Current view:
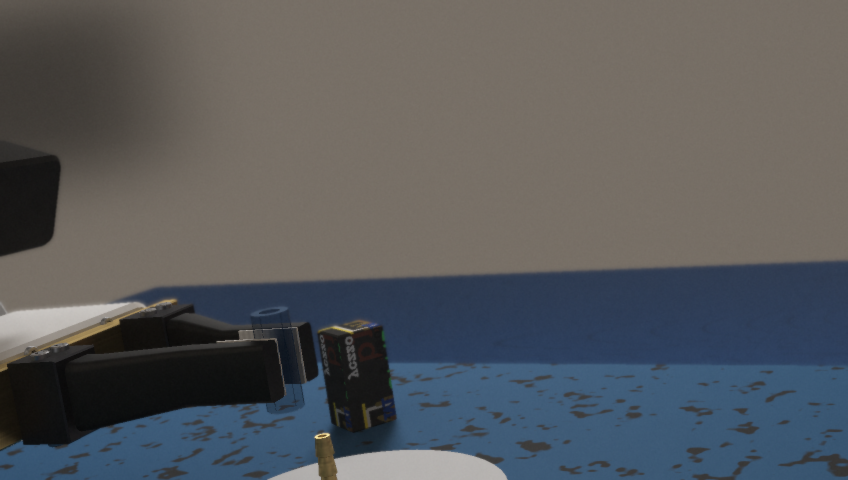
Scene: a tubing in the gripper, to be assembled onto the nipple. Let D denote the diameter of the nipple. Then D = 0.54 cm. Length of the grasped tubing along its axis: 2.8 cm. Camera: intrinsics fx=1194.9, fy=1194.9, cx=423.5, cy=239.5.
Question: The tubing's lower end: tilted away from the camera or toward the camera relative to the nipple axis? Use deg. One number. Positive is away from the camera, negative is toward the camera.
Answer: 0

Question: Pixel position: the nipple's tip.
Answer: [322, 435]

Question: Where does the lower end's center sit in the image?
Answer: [286, 408]

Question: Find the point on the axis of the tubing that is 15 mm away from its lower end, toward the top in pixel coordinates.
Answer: [277, 356]

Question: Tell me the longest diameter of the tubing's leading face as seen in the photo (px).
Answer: 38

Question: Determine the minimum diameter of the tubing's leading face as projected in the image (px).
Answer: 10

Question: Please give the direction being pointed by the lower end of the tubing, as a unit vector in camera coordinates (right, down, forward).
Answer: [0.15, 0.98, 0.15]

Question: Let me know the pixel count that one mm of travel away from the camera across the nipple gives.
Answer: 1.0

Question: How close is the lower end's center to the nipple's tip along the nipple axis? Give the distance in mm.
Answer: 9.6 mm

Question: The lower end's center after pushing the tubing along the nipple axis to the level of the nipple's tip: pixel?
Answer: [291, 441]

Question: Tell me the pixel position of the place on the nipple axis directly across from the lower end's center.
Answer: [316, 402]

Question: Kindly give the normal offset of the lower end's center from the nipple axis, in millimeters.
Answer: 8.6
